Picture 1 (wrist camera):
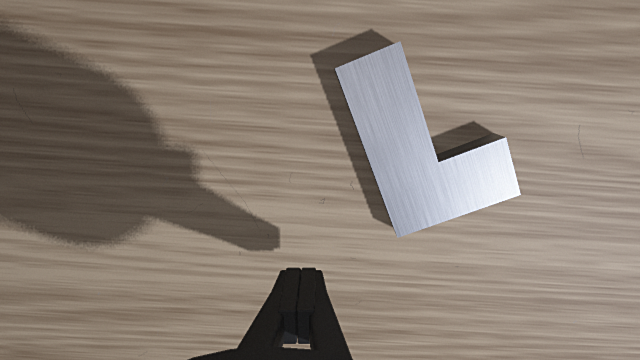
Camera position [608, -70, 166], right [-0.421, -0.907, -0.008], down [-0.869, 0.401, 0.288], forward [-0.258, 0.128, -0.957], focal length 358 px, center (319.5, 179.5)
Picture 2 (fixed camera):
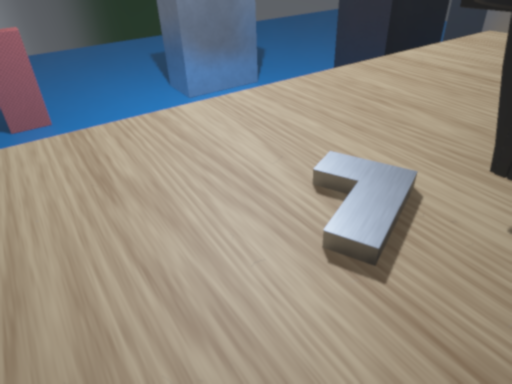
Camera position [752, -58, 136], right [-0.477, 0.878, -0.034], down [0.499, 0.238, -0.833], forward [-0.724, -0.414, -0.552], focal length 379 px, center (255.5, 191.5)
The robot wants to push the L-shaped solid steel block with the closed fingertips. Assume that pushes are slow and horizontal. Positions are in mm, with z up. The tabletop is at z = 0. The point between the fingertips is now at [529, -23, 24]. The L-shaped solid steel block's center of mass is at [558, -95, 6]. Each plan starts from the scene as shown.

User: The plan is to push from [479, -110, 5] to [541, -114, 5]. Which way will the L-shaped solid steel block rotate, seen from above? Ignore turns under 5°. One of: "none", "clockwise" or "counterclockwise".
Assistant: counterclockwise

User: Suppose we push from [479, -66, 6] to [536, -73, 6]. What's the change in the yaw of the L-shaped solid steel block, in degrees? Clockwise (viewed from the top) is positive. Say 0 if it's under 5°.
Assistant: 14

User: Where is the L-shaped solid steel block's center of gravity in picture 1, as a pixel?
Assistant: [417, 153]

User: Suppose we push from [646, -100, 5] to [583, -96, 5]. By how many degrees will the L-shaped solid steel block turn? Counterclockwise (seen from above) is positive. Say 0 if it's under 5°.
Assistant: 0

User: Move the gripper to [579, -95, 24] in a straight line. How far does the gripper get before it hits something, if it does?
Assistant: All the way
